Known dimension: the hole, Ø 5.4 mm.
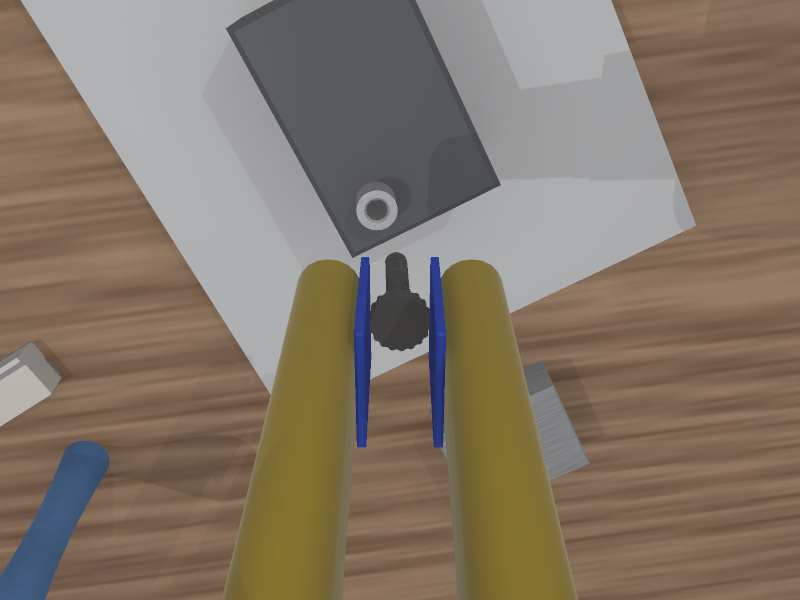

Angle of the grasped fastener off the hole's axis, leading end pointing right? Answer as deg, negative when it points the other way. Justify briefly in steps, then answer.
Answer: Leading end at (396, 261)
20 mm back along its center line: (398, 302)
If it were straight, that would be at (401, 295)
The difference has a component of 3.8 px left
At about 4.98 px/mm, that's 3.8 / 4.98 = 0.8 mm
Its tail end leans asin(0.8 / 20) = 2° that way, so its leading end points right
=> 2
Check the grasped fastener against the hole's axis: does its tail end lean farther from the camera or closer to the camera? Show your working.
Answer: Leading end at (396, 261)
20 mm back along its center line: (398, 302)
If it were straight, that would be at (401, 295)
The difference has a component of 6.8 px farther from the camera
At about 4.61 px/mm, that's 6.8 / 4.61 = 1.5 mm
Its tail end leans asin(1.5 / 20) = 4° that way, so its leading end points closer to the camera
=> farther
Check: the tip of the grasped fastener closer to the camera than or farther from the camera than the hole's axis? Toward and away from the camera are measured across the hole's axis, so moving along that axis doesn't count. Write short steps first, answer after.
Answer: Leading end at (396, 261), hole at (377, 210)
Gap along the axis ≈ 28.6 mm
Pushed straight in, it lands at (389, 223)
Its miss has a component of 15.0 px farther from the camera
Scale that way ≈ 3.83 px/mm
Offset = 15.0 / 3.83 = 3.9 mm
=> farther
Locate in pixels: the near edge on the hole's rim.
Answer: (375, 200)
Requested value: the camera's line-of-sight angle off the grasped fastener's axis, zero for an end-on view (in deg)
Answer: 24 degrees
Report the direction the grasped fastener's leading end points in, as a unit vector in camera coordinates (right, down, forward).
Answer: [-0.03, -0.45, 0.89]
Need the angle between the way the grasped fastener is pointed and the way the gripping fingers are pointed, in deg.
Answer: 2 degrees
